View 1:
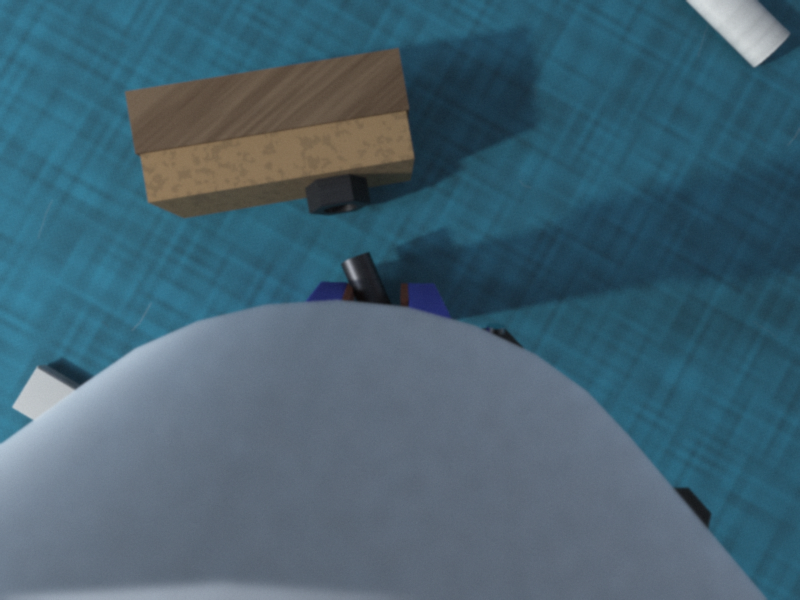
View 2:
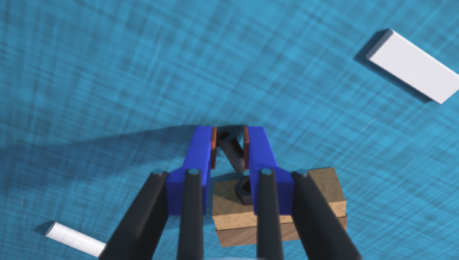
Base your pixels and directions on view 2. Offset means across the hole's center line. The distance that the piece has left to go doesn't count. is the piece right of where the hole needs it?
no

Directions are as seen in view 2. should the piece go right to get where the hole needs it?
yes

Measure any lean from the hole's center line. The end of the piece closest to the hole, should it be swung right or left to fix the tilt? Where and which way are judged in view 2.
It should be swung left.
